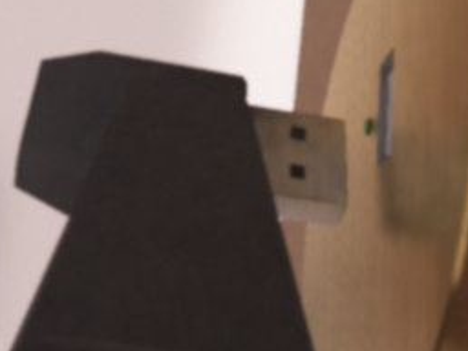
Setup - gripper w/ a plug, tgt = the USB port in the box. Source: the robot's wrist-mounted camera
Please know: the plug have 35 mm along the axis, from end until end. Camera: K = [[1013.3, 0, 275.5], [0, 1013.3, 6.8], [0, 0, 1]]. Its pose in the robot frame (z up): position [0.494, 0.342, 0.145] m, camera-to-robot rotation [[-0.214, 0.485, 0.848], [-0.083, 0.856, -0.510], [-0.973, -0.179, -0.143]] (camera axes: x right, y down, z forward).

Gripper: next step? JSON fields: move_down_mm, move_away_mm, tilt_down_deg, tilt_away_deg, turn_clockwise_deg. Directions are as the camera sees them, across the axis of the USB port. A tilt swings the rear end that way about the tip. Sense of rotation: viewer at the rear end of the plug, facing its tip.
{"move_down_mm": -7.8, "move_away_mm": -5.1, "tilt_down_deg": 0, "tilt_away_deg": 0, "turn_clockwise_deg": 15}
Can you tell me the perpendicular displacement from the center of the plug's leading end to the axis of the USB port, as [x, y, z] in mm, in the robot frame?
[-7.8, -5.0, 0.0]
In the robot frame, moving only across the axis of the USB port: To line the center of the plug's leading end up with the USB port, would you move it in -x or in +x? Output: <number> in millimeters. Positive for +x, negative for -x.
-7.8
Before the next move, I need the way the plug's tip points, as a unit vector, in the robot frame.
[0.00, 0.00, -1.00]
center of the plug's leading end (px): (342, 172)
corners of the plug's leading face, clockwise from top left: (346, 118), (349, 205), (337, 228), (335, 141)
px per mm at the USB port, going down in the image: 9.2
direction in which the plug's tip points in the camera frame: [0.97, 0.18, 0.14]
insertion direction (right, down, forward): [0.97, 0.18, 0.14]
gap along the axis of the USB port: 2.4 mm
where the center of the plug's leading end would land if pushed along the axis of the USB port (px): (362, 175)
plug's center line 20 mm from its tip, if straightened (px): (166, 143)
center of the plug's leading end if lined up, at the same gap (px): (363, 103)
